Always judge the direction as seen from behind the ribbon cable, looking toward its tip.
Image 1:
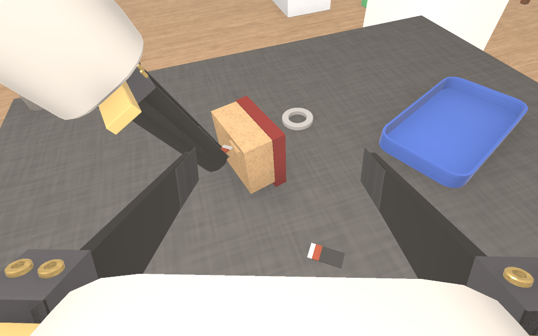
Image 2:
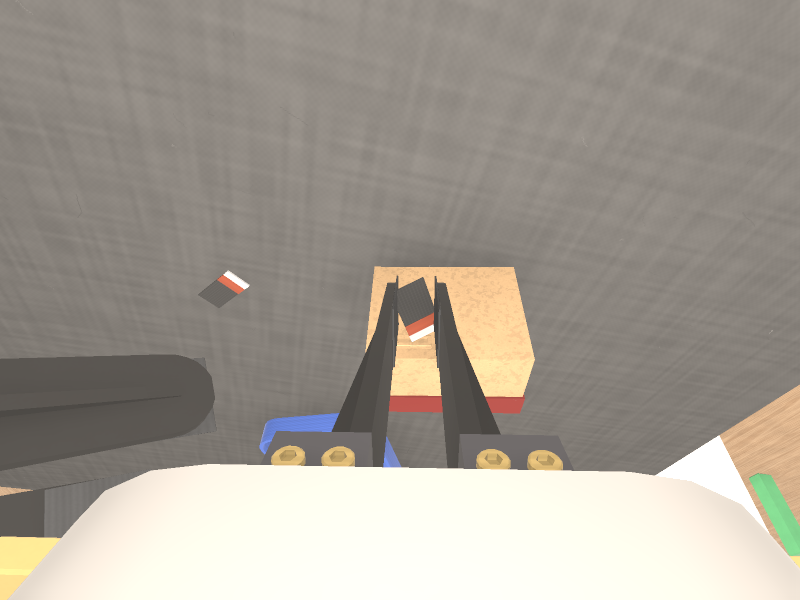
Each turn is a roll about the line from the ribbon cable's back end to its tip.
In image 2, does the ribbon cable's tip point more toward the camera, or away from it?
Away

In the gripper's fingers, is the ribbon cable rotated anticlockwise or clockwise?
Anticlockwise
